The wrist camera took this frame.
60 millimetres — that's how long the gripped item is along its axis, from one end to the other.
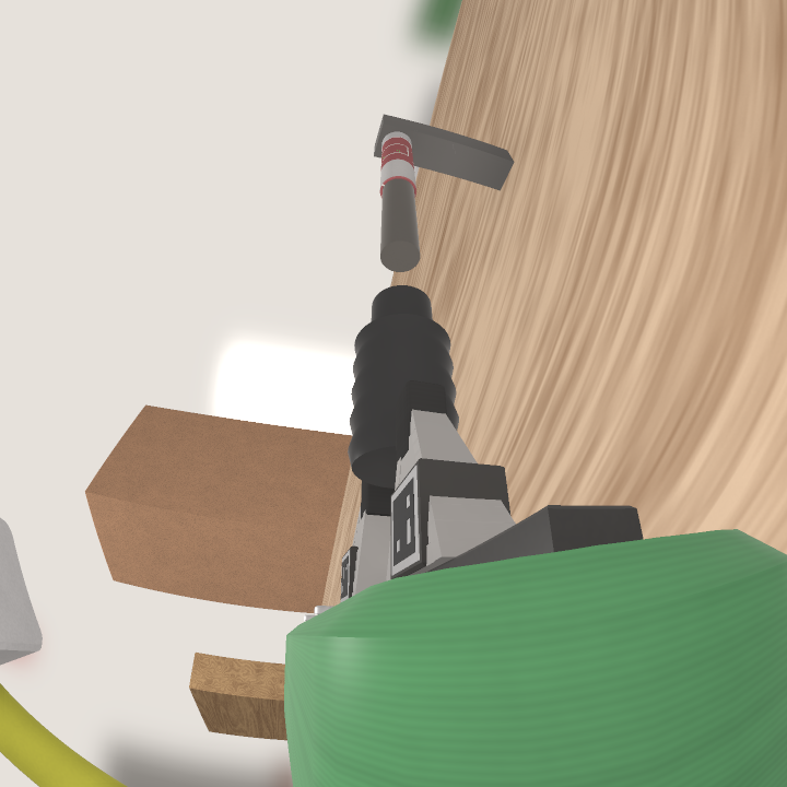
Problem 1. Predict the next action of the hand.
It's lined up and straight, so slide it straight on.
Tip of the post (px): (400, 257)
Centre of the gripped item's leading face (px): (401, 306)
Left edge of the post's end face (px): (380, 257)
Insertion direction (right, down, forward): [0.00, -0.83, 0.56]
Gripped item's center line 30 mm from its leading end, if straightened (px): (403, 377)
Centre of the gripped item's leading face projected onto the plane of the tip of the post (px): (400, 257)
